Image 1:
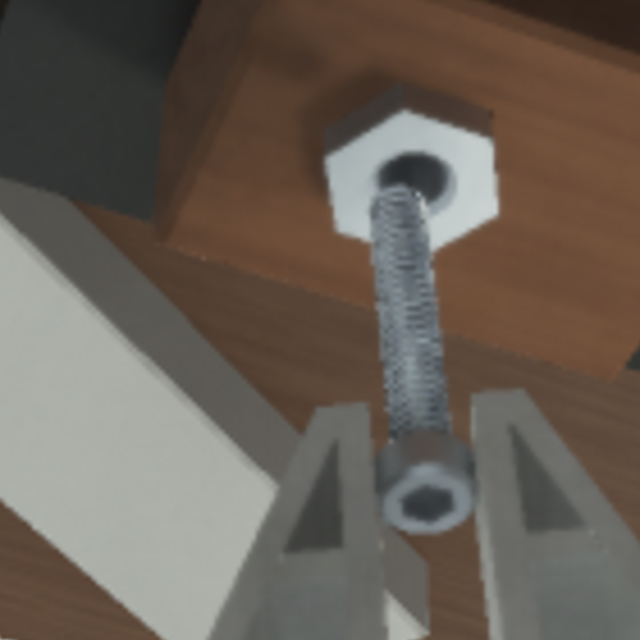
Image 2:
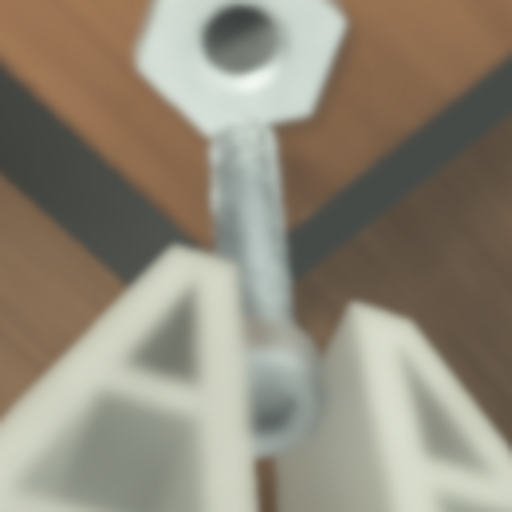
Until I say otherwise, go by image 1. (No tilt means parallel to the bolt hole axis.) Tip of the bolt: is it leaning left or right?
Left.
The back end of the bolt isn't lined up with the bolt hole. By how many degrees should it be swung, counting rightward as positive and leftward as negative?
-3°
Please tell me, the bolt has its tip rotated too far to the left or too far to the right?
Too far to the left.
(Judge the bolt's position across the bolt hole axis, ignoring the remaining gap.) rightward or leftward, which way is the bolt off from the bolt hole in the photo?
leftward
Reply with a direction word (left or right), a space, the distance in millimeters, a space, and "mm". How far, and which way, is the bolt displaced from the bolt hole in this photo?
left 1 mm
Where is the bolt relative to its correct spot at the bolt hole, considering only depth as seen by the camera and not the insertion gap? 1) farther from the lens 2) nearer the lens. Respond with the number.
2
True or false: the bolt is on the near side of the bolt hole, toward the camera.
True
